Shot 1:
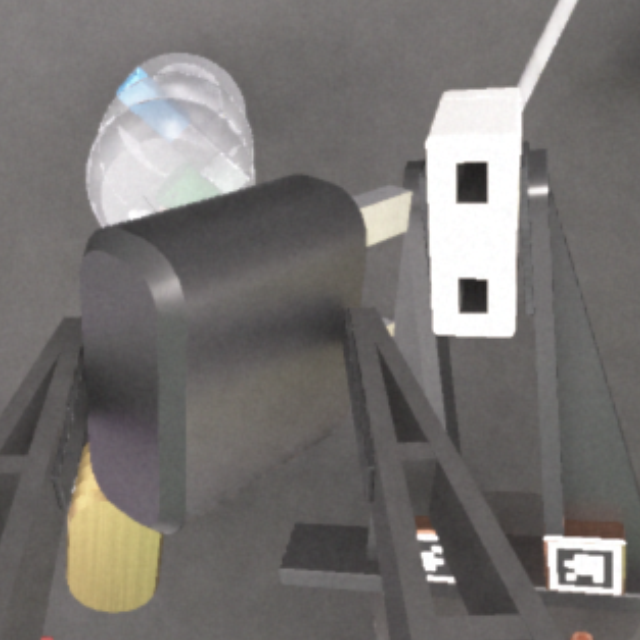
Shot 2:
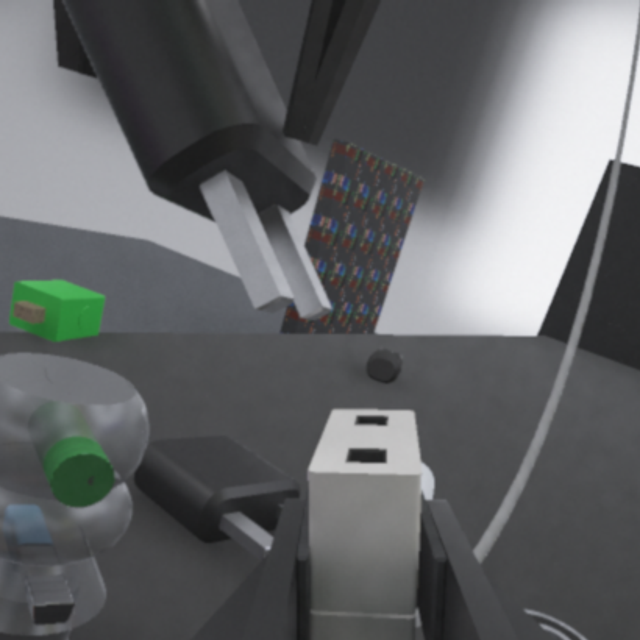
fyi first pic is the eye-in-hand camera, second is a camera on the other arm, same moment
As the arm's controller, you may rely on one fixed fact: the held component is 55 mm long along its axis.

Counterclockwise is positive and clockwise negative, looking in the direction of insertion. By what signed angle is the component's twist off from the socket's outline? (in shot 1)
-7°
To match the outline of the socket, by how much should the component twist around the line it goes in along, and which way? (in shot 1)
Anticlockwise, 7°.
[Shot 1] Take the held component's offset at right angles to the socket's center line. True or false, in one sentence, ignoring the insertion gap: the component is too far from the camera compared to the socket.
False, it is not too far from the camera.
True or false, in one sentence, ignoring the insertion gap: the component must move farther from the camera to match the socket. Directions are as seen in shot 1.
True, it must move farther from the camera.
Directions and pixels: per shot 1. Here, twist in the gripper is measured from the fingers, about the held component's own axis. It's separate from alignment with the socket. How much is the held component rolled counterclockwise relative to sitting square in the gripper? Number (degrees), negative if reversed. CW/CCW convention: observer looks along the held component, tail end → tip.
-6
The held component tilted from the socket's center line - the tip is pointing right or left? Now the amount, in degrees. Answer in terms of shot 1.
right, 27°
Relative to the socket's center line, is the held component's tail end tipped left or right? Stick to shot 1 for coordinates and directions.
left
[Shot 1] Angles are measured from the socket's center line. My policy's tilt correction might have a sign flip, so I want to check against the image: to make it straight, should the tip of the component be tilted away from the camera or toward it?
The tip should be tilted toward the camera.
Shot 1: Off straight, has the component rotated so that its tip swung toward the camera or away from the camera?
Away from the camera
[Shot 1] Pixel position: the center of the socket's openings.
(472,242)
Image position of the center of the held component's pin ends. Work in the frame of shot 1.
(392,273)
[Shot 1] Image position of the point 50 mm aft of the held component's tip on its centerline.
(150,382)
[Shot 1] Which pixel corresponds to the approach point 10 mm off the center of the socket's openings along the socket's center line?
(467,269)
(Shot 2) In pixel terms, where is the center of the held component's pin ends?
(299,311)
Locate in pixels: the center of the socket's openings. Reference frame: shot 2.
(369,436)
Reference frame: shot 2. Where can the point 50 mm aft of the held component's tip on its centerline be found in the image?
(160,1)
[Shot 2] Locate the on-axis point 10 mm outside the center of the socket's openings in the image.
(370,370)
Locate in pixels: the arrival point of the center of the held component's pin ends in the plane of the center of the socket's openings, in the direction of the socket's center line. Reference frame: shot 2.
(300,429)
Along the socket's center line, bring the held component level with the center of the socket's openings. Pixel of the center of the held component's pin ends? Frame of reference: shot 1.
(407,223)
